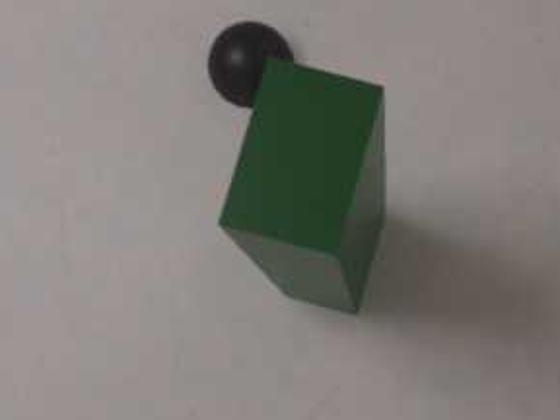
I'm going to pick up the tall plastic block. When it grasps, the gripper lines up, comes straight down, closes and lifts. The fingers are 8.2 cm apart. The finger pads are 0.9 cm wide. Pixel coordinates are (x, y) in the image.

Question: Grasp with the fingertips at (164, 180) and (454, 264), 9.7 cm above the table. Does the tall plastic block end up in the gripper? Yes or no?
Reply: Yes
